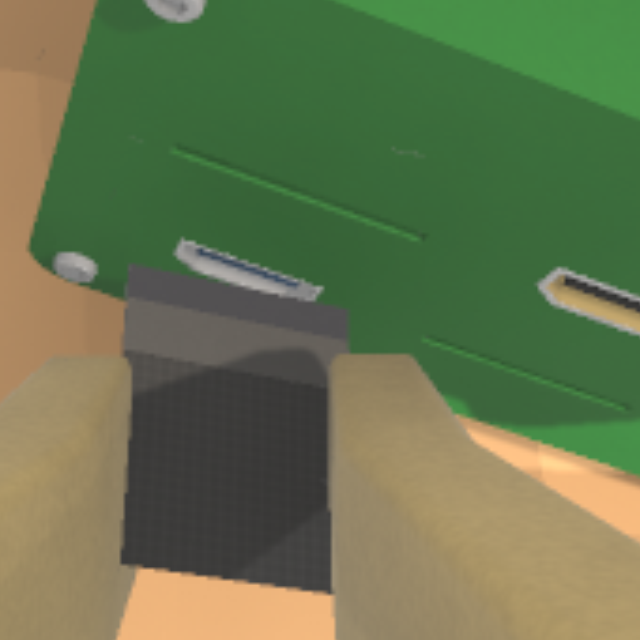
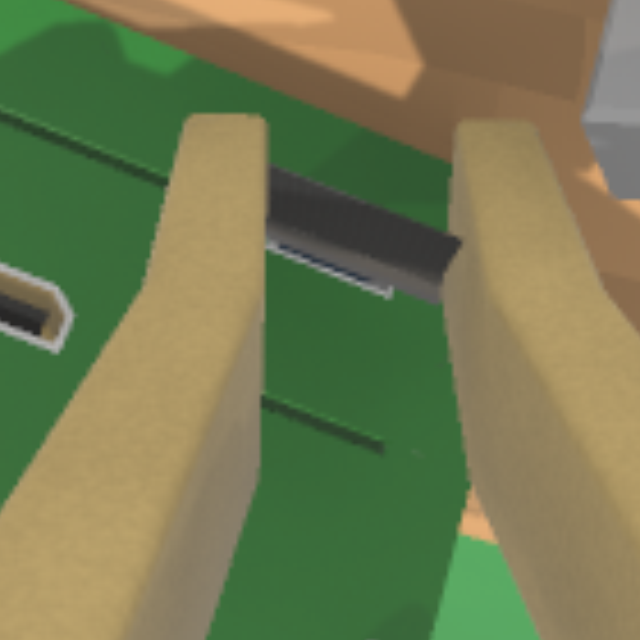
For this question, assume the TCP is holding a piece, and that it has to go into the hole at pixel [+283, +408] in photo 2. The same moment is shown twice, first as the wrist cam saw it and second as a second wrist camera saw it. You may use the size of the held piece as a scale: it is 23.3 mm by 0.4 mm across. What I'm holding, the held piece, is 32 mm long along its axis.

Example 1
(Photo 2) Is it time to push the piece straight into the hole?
Not yet. Swing the piece's rear end 13° right and 8° up in the image, pivoting on its leading end. Twist it 3° counterclockwise, as seen from its rear end. Shift the piece 5 mm left and 16 mm down in the image. Then guide it straight in.

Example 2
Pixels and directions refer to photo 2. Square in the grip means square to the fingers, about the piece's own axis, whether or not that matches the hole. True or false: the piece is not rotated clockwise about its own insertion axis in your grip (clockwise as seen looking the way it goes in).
False
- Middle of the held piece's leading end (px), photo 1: (240, 287)
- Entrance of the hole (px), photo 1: (300, 193)
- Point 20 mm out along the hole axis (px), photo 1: (247, 391)
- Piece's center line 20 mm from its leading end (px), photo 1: (237, 464)
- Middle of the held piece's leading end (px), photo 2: (340, 265)
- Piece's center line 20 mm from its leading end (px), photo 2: (351, 226)
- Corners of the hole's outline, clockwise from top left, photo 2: (181, 361), (387, 443), (384, 453), (177, 372)
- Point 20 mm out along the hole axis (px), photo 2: (336, 358)
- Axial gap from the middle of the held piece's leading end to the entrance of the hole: 3 mm
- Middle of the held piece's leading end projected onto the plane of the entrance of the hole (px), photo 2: (333, 273)
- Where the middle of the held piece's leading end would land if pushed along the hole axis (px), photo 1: (247, 263)
